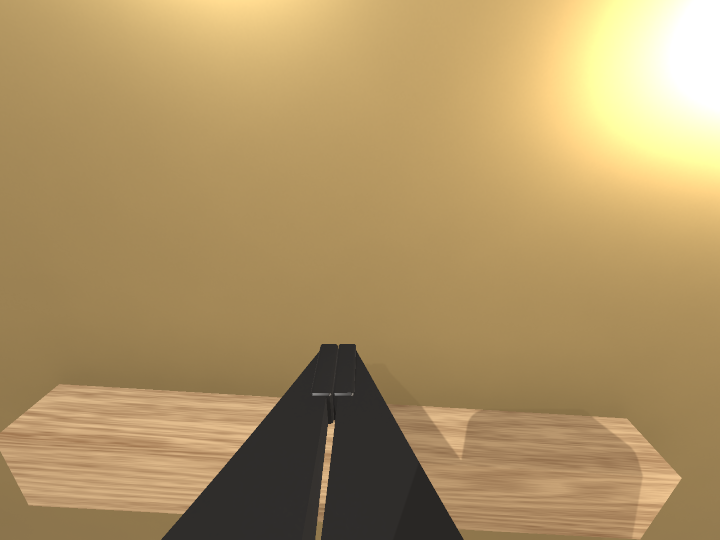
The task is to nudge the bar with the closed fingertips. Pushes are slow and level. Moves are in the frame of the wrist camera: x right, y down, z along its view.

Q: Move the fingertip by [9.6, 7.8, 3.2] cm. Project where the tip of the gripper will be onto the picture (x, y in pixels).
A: [558, 513]

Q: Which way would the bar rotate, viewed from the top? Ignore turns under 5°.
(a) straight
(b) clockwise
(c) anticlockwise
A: b

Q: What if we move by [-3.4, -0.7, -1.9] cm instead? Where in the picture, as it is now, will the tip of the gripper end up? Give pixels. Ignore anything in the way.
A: [216, 349]

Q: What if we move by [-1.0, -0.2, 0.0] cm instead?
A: [311, 350]

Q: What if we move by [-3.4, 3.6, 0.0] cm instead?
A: [241, 461]
